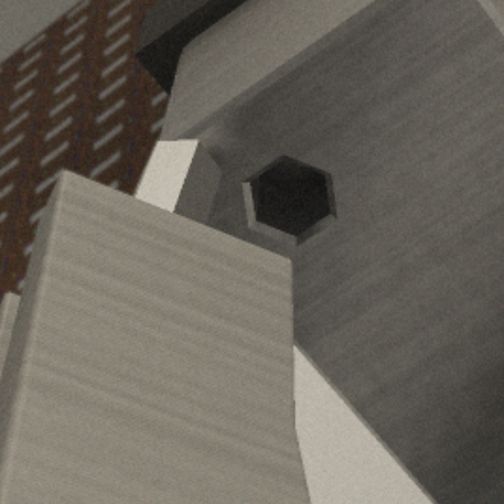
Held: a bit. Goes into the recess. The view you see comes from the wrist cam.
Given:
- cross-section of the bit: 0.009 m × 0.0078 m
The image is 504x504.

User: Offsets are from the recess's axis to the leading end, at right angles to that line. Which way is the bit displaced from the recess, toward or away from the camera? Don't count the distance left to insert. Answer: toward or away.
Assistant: toward

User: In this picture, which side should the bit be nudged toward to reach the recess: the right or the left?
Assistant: It should be nudged toward the right.

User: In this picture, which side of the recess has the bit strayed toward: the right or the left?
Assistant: It has strayed toward the left.

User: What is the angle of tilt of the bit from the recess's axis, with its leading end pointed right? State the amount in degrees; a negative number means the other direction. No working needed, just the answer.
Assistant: 4

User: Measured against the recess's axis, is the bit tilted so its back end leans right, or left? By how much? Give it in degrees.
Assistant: 4° left

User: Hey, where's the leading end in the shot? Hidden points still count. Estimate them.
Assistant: [183, 170]

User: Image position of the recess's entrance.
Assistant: [289, 201]

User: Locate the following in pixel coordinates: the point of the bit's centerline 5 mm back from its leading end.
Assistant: [175, 191]

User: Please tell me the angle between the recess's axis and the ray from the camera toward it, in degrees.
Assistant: 27

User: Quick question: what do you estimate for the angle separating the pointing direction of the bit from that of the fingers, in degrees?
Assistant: 7

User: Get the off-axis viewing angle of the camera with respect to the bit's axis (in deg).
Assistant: 29

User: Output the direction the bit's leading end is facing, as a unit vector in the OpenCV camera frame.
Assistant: [0.09, -0.53, 0.84]

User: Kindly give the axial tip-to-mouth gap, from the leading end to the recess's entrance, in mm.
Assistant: 1.8

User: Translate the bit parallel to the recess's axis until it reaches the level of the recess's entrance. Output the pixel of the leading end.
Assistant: [184, 163]

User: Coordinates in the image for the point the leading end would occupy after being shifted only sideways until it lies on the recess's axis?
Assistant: [289, 208]
